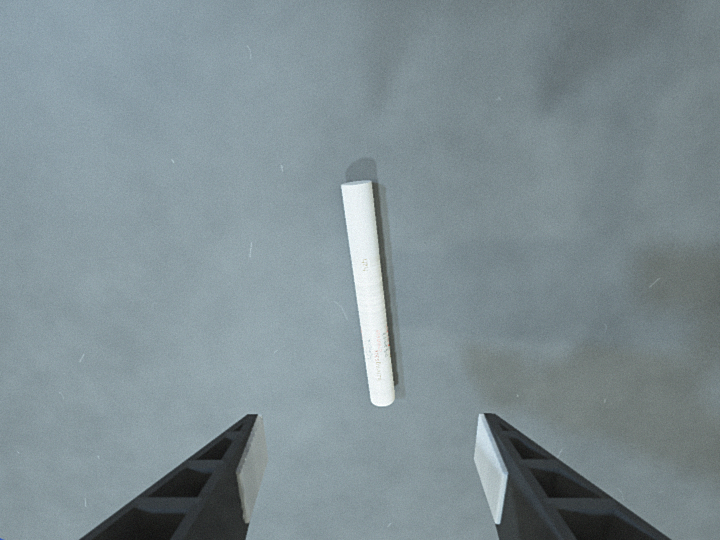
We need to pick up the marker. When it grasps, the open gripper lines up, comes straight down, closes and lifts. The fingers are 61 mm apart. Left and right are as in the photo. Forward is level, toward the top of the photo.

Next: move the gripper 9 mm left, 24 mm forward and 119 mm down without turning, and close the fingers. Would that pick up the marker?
Yes.

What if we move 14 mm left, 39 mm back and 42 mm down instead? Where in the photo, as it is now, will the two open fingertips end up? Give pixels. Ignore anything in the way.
(266, 433) and (407, 432)
